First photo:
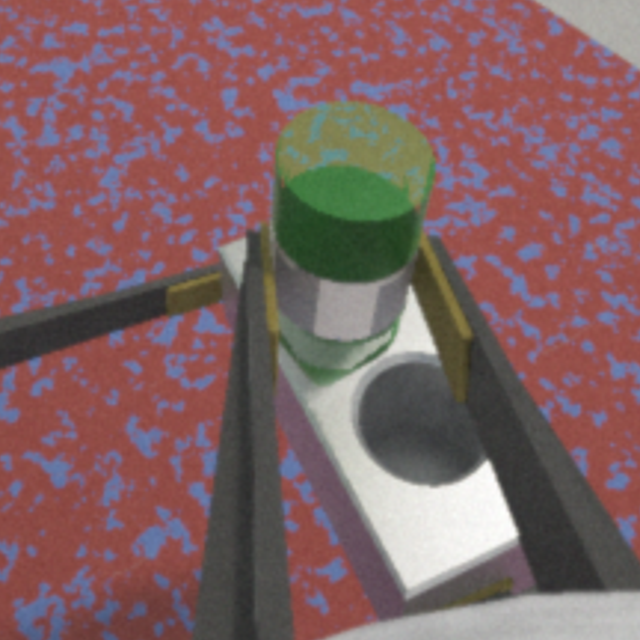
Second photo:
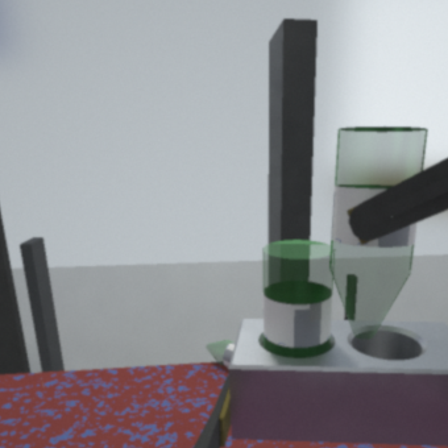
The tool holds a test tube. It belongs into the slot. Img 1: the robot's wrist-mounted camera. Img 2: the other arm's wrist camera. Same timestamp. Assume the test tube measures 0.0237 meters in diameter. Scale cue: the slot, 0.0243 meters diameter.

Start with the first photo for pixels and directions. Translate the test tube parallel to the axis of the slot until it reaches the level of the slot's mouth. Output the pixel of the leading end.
(321, 398)

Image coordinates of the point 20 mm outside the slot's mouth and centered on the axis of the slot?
(431, 360)

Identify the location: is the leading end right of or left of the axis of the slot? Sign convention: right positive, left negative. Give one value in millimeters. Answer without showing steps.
-19

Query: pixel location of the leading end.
(322, 373)

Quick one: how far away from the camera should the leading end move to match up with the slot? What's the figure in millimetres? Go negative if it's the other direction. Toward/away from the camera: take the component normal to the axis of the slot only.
0

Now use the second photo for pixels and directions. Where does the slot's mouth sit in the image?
(386, 341)

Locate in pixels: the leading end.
(363, 335)

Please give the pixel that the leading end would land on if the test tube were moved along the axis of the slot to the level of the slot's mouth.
(361, 363)

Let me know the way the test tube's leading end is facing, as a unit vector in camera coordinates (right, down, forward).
[-0.02, 0.95, 0.30]

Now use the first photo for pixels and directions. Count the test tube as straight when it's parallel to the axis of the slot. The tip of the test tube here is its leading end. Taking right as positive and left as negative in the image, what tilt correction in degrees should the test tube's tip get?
4.3°

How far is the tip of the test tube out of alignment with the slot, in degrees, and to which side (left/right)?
4.3 degrees, left

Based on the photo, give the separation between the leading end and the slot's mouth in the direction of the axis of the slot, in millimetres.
10

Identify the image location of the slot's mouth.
(423, 415)

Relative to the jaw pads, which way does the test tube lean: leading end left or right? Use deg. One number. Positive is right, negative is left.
0.0

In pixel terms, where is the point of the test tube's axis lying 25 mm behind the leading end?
(334, 295)
